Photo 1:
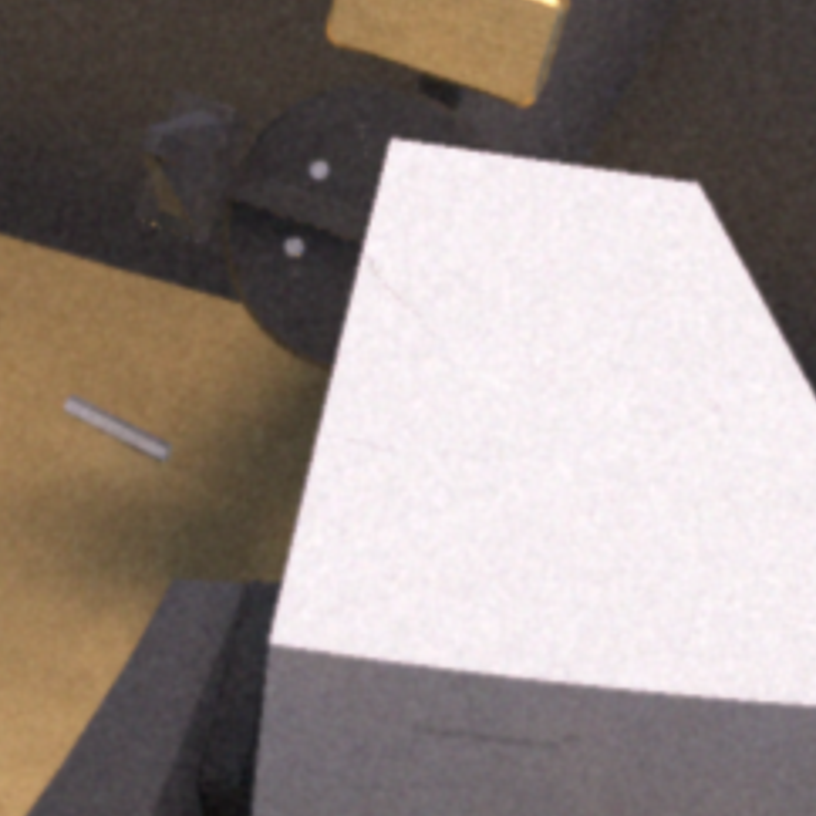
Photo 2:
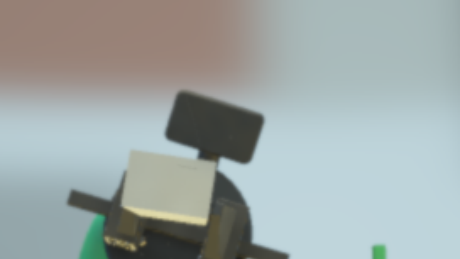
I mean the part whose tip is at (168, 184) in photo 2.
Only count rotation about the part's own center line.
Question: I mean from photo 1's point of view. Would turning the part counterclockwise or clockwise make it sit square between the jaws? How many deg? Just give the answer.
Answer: counterclockwise, 8°

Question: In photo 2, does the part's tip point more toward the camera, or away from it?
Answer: toward

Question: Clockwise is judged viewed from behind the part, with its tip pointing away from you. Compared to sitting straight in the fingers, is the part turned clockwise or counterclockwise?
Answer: clockwise

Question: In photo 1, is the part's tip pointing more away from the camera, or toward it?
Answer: away

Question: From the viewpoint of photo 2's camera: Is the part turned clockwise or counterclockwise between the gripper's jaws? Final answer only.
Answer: counterclockwise
